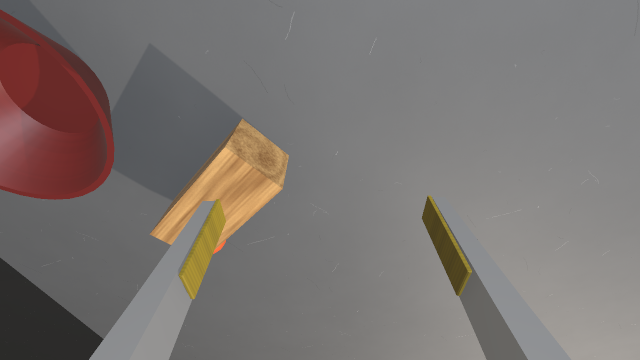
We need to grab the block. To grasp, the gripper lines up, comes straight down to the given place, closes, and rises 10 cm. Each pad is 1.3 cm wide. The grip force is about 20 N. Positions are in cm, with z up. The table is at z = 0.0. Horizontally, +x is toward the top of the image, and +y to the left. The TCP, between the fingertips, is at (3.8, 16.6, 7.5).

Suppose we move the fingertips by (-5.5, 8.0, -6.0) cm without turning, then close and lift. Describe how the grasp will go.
It's held firmly, and lifts cleanly.

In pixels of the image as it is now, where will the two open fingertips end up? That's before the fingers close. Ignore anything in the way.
(155, 213) and (275, 211)

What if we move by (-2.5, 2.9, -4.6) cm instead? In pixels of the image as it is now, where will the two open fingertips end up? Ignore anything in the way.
(207, 191) and (347, 189)

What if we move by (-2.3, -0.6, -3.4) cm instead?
(258, 201) and (408, 199)

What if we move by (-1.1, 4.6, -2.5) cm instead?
(156, 194) and (320, 191)

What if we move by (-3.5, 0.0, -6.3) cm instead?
(259, 188) and (385, 186)
